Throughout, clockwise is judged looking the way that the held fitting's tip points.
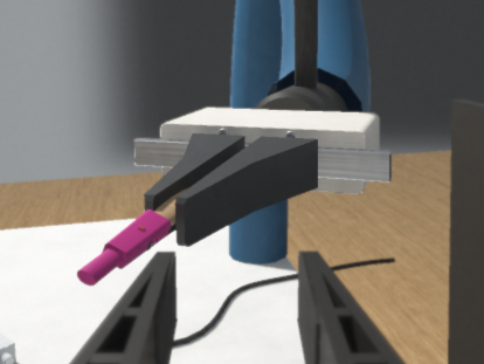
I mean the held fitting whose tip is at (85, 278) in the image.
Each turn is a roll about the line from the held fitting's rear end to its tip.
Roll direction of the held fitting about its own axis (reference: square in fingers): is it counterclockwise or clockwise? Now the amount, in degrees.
Counterclockwise, 23.5°
